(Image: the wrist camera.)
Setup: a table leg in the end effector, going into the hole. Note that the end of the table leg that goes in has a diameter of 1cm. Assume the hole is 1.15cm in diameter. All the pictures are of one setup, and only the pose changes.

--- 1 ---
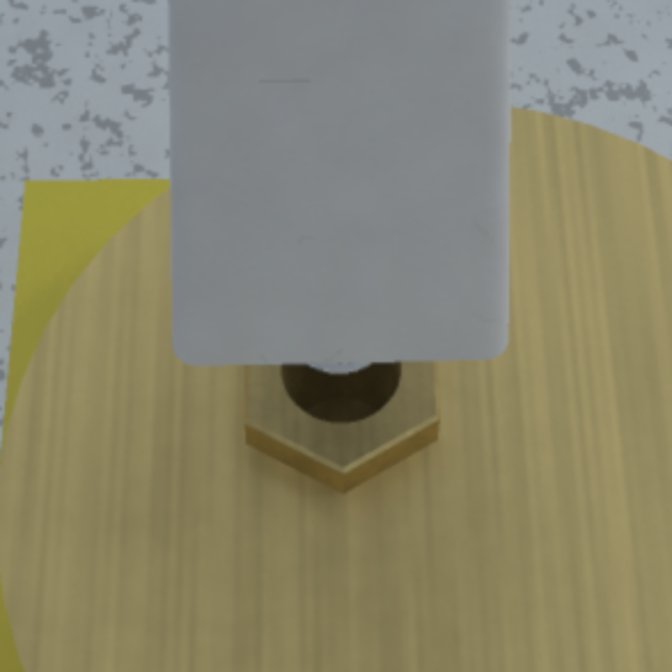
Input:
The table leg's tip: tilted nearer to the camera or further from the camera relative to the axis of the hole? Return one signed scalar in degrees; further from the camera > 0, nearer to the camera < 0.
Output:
0
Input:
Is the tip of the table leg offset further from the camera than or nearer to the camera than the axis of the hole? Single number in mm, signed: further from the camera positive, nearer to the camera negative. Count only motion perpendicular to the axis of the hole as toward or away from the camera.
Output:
0.0
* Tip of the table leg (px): (338, 326)
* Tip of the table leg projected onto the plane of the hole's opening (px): (339, 367)
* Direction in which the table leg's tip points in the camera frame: [-0.03, 0.51, 0.86]

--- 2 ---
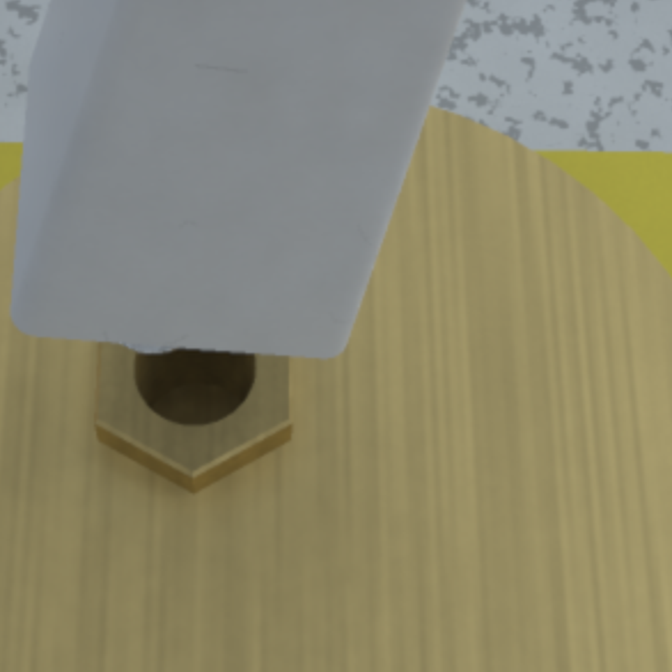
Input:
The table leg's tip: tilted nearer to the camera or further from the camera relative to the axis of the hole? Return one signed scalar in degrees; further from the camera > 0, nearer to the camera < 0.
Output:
-2
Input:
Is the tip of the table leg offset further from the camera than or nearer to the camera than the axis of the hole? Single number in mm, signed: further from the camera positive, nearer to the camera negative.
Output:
2.7
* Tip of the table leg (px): (149, 306)
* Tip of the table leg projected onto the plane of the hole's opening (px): (153, 345)
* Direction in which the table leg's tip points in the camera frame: [-0.27, 0.48, 0.83]

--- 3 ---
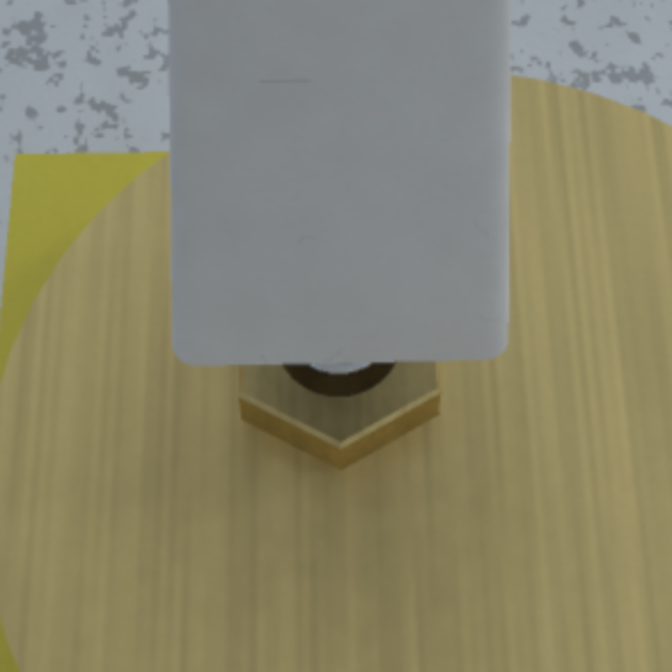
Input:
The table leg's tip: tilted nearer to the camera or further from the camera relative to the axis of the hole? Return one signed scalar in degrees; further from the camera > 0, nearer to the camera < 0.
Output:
0
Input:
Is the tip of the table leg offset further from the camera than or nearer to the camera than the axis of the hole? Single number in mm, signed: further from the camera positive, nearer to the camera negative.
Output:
0.0
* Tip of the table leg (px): (338, 326)
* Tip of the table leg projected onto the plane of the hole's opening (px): (338, 340)
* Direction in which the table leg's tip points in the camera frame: [-0.03, 0.51, 0.86]
